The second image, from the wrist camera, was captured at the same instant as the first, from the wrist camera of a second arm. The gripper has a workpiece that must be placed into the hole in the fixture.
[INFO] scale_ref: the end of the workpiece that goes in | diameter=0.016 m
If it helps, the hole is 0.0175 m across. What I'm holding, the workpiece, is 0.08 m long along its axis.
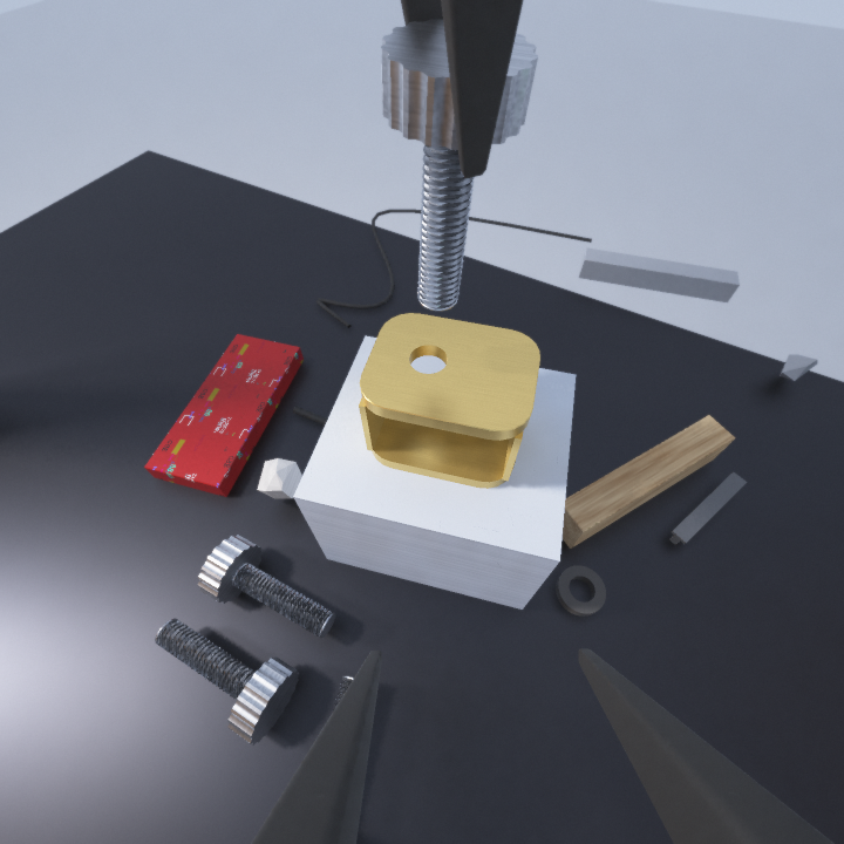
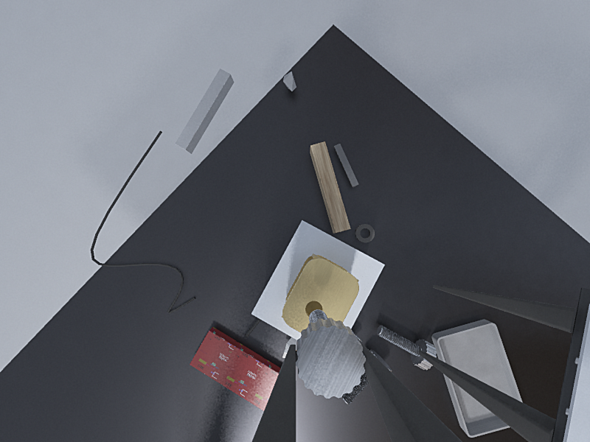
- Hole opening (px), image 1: (428, 359)
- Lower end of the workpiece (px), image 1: (437, 298)
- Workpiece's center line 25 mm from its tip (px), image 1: (442, 242)
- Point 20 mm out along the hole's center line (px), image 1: (428, 326)
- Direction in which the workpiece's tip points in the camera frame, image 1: [-0.04, 0.54, 0.84]
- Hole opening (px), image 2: (314, 309)
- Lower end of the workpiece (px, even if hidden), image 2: (317, 318)
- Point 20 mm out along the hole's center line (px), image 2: (314, 316)
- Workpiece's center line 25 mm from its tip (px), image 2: (320, 328)
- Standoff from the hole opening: 36.3 mm
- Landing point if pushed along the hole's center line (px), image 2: (315, 306)
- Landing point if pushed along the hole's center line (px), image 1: (435, 361)
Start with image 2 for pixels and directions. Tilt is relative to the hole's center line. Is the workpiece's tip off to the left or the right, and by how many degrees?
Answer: The left, 2°
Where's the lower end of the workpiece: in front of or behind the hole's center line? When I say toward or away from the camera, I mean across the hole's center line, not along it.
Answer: In front
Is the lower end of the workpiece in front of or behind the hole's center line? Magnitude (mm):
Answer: 2.6 mm in front
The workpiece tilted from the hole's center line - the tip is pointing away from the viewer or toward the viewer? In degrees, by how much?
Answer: 2 degrees away
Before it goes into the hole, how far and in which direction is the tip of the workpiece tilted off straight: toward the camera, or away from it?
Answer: 2° away from the camera
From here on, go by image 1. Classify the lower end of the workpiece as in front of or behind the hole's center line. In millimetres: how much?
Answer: 1.1 mm in front
